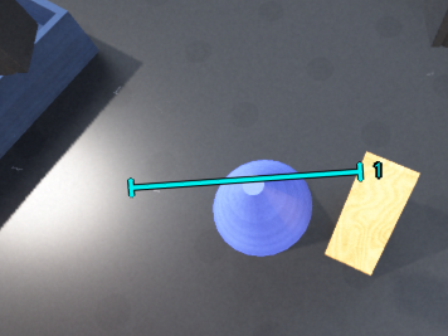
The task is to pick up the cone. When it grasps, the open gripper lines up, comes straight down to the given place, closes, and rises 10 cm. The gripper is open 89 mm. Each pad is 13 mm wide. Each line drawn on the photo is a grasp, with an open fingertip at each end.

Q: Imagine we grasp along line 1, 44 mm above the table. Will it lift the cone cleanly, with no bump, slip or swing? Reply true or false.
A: false
